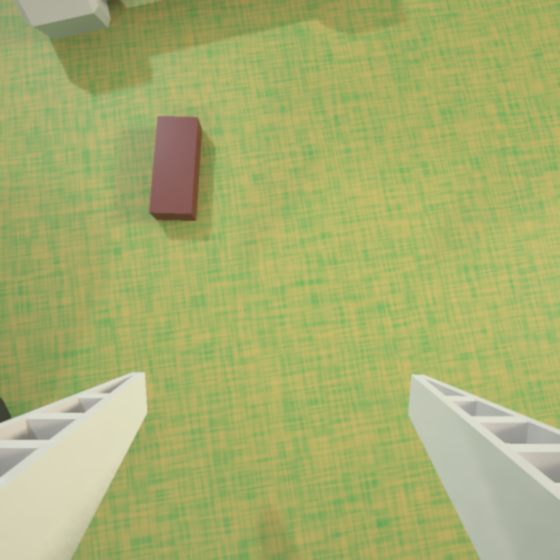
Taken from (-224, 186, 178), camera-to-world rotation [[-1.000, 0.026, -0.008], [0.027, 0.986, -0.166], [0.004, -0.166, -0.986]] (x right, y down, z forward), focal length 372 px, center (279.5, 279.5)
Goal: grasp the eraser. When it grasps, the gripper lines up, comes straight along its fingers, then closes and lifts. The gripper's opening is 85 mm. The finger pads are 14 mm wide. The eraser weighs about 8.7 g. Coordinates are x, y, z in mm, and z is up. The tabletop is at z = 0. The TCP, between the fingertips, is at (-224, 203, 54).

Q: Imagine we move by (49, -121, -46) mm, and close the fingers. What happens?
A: It's held firmly, and lifts cleanly.

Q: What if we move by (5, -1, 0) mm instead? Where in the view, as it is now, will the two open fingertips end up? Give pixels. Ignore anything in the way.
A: (130, 390) and (393, 392)

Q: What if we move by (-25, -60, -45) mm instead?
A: (238, 246) and (419, 247)

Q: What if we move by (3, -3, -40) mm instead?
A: (172, 373) and (371, 375)
